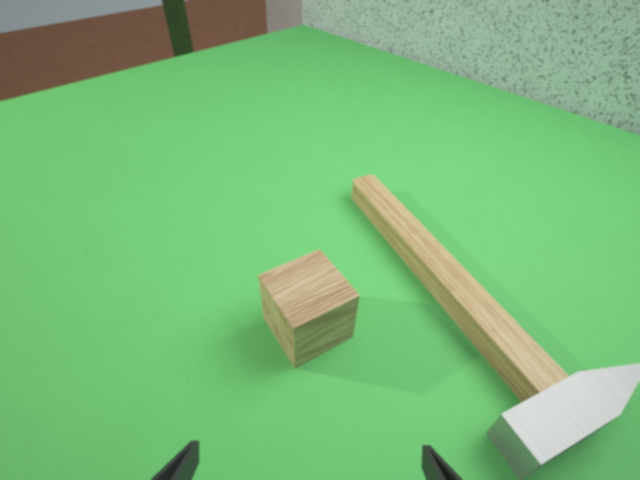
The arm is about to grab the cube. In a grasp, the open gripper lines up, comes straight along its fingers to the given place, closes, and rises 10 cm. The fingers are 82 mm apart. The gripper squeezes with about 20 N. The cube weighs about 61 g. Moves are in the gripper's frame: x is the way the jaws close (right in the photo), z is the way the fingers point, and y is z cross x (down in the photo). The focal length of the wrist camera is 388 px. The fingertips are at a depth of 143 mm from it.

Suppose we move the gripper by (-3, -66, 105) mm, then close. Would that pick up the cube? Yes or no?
No
